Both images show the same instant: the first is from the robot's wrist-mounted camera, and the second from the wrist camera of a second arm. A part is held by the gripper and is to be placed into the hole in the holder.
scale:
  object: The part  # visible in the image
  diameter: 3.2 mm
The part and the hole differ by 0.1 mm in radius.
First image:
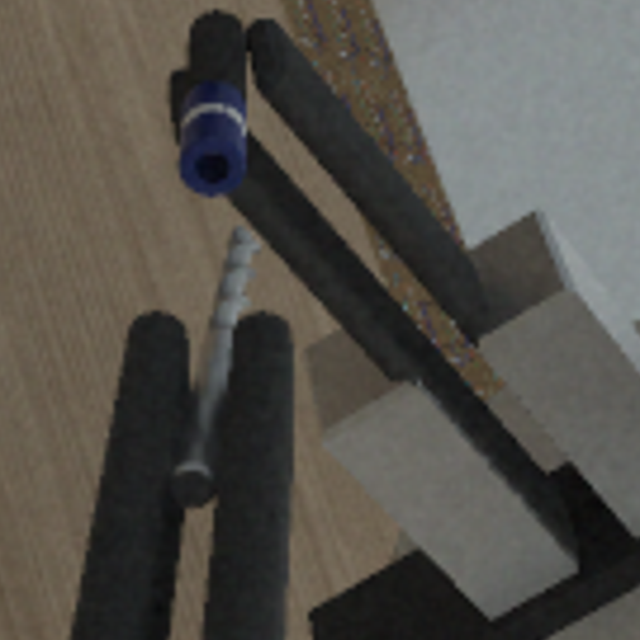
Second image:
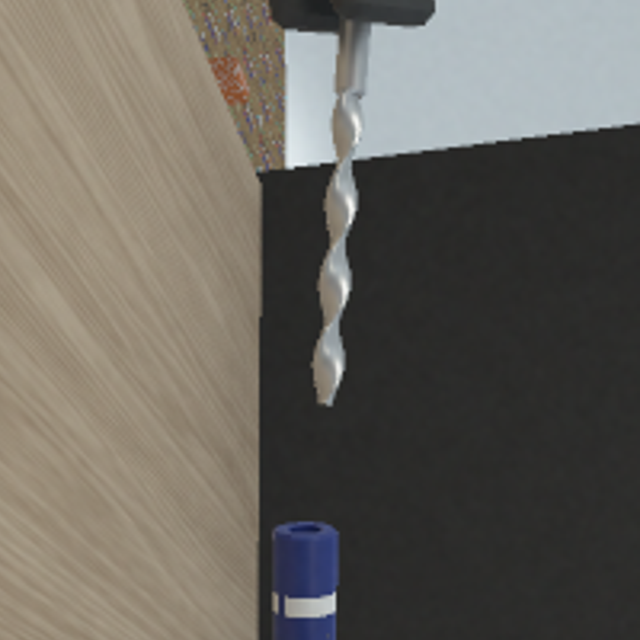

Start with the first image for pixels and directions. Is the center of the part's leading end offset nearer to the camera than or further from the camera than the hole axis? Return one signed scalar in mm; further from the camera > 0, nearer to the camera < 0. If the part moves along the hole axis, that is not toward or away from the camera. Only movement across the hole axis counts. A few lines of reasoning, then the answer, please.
The first image: leading end at x=245, y=240, hole at x=211, y=168
The second image: leading end at x=325, y=404, hole at x=304, y=528
Let g be the gap along the axis, d the offset away from the first image's camera, and s the offset to the right in the first image
s ≈ 3.4 mm
In the first image it looks 6.7 mm out along the axis: 0.44 g + 0.9 d - 0.02 s = 6.7
In the second image it looks 12.6 mm out along the axis: 0.97 g - 0.19 d - 0.16 s = 12.6
Solving: g = 13.7 mm, d = 0.8 mm
Answer: 0.8
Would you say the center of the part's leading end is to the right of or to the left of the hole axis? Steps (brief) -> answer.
Leading end at x=245, y=240, hole at x=211, y=168
Gap along the axis ≈ 13.7 mm
Pushed straight in, it lands at x=245, y=176
Its miss has a component of 34.0 px to the right
Scale that way ≈ 9.93 px/mm
Offset = 34.0 / 9.93 = 3.4 mm
Answer: right
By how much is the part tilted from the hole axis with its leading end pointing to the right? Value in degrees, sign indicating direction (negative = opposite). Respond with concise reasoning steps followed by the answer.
Leading end at x=245, y=240
50 mm back along its center line: x=199, y=450
If it were straight, that would be at x=245, y=582
The difference has a component of 48.3 px to the left
At about 14.69 px/mm, that's 48.3 / 14.69 = 3.3 mm
Its rear end leans asin(3.3 / 50) = 4° that way, so its leading end points to the right
Answer: 4
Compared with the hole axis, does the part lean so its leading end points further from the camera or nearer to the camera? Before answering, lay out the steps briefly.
Leading end at x=245, y=240
50 mm back along its center line: x=199, y=450
If it were straight, that would be at x=245, y=582
The difference has a component of 121.7 px nearer to the camera
At about 12.2 px/mm, that's 121.7 / 12.2 = 10.0 mm
Its rear end leans asin(10.0 / 50) = 12° that way, so its leading end points further from the camera
Answer: further
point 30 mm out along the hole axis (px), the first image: x=205, y=321
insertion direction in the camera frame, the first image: [-0.06, -0.35, 0.94]
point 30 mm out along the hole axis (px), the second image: x=304, y=238
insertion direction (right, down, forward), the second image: [-0.02, 0.97, 0.25]
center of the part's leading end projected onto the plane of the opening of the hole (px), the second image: x=325, y=535
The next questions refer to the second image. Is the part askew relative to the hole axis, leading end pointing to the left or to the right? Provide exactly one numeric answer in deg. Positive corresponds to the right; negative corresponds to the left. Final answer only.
-4
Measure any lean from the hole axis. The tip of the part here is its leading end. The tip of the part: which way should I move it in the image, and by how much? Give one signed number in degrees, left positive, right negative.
-4°
